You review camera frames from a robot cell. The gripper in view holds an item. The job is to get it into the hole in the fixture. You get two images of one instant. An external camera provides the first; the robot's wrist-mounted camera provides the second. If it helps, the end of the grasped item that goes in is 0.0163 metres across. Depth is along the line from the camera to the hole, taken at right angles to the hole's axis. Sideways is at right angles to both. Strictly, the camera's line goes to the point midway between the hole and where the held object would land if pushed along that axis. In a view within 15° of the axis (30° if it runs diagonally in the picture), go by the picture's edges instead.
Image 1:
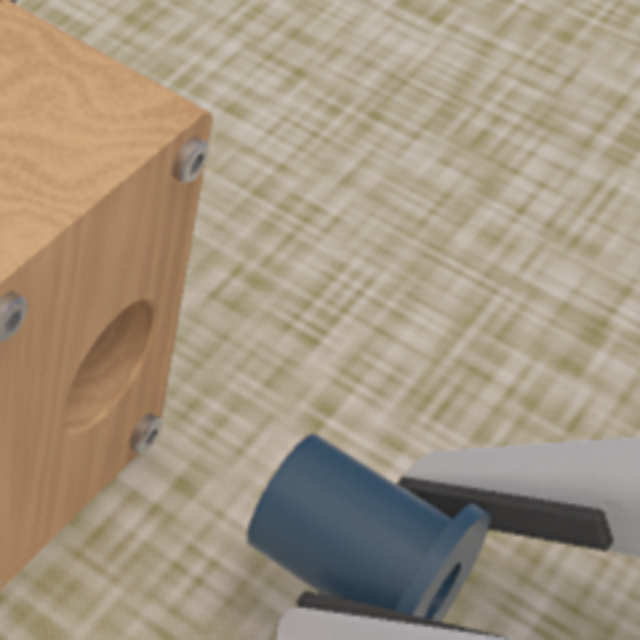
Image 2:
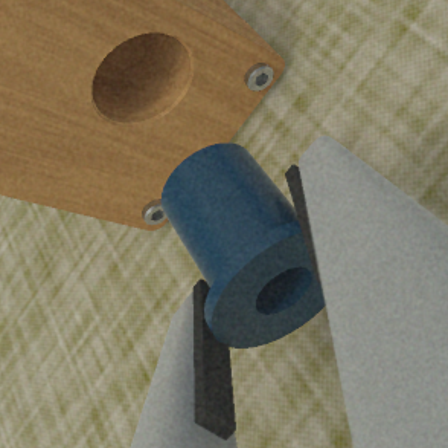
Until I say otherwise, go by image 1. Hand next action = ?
It's lined up and straight, so push it straight in.
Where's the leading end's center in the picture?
(283, 489)
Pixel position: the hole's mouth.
(111, 366)
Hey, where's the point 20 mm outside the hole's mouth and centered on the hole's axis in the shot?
(236, 448)
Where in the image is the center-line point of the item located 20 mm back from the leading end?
(425, 582)
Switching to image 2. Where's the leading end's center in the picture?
(208, 184)
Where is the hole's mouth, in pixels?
(143, 81)
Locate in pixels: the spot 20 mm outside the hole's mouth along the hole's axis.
(191, 147)
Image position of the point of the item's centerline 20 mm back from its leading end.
(275, 278)
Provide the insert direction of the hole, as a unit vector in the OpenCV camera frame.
[-0.43, -0.54, 0.72]
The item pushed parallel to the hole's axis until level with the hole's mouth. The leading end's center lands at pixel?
(139, 86)
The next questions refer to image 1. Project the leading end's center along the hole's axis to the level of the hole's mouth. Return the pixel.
(106, 371)
